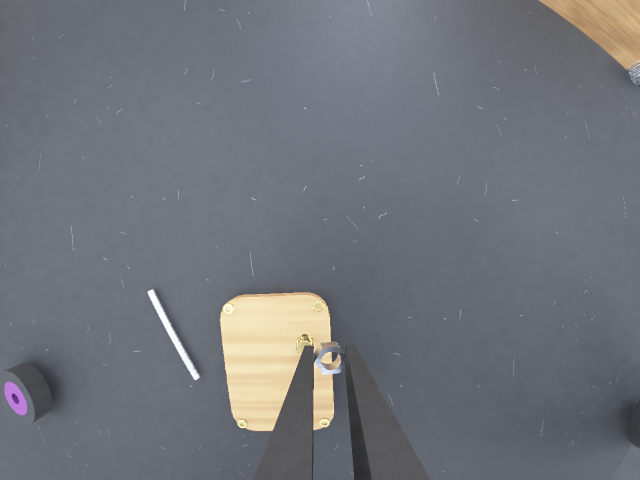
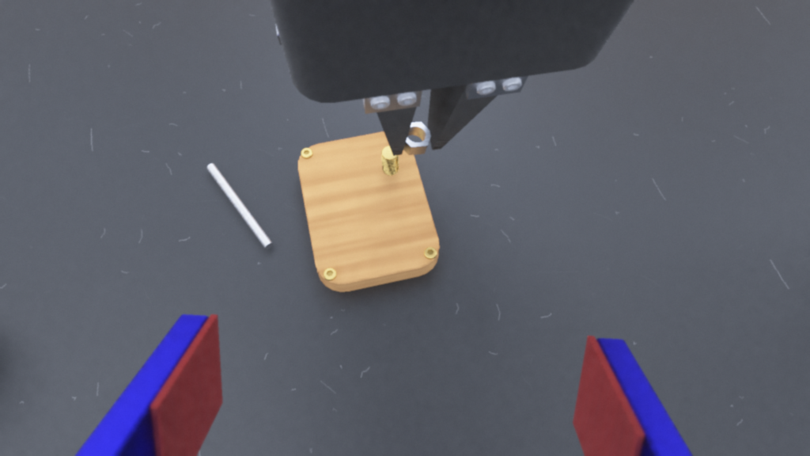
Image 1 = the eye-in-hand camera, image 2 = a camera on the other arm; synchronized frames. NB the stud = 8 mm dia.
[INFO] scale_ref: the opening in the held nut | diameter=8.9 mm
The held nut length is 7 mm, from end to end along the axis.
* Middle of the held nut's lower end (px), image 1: [328, 354]
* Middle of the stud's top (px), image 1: [304, 348]
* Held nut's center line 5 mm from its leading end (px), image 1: [330, 359]
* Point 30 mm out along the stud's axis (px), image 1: [301, 373]
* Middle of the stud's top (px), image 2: [389, 152]
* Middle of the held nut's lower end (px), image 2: [413, 143]
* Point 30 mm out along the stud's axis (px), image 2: [388, 109]
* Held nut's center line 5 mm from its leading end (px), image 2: [415, 136]
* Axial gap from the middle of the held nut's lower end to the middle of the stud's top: 6 mm
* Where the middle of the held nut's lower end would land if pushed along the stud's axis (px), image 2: [413, 150]
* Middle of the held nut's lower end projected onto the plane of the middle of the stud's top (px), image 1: [327, 350]

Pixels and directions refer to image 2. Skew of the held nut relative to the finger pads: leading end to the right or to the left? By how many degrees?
Left, 9 degrees

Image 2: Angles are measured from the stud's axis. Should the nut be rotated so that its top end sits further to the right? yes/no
no

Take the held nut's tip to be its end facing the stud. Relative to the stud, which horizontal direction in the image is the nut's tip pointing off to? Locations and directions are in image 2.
Left
